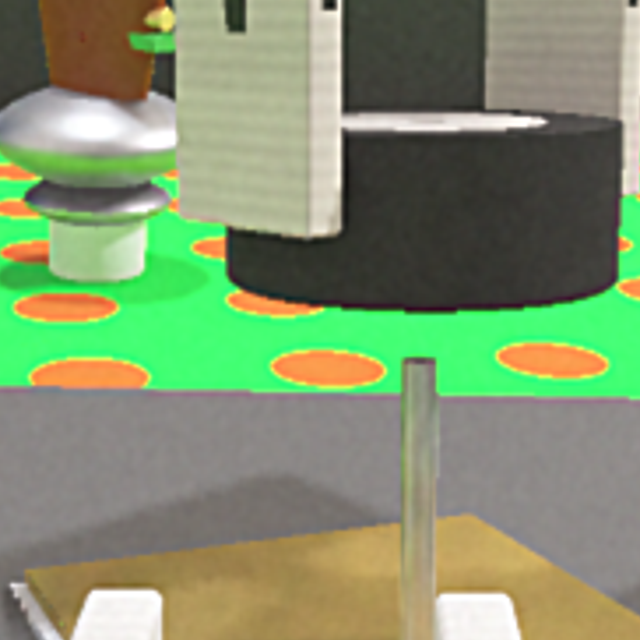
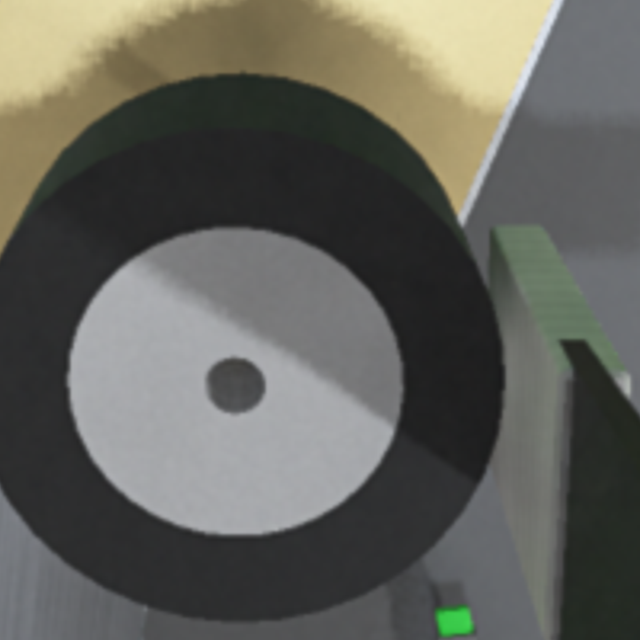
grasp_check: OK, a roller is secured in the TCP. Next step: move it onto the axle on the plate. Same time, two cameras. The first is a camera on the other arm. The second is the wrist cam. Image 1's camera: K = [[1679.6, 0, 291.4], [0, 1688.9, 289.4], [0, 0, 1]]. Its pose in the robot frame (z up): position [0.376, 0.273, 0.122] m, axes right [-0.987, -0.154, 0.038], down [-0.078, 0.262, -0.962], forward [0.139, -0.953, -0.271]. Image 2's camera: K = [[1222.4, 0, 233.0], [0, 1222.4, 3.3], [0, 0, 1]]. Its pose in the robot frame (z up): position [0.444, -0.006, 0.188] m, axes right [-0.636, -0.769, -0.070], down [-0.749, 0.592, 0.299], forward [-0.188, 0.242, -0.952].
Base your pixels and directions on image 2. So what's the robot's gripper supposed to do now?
It's lined up and straight, so push it straight on.

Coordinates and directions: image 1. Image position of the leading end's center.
(420, 279)

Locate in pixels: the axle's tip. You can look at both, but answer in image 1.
(419, 359)

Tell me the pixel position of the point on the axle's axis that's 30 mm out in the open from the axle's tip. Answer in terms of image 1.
(422, 143)

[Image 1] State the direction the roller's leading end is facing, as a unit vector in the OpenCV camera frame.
[0.00, 0.99, 0.17]

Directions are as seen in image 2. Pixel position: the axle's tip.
(242, 255)

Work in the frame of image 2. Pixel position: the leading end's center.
(240, 293)

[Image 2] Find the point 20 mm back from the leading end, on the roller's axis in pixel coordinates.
(235, 377)

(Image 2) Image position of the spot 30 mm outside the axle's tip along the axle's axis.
(235, 371)

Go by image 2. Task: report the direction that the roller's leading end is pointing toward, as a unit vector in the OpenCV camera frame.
[0.03, -0.20, 0.98]

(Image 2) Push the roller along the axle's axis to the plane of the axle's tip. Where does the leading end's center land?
(242, 255)

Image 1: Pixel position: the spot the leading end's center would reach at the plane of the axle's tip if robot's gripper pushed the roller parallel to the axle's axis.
(419, 359)
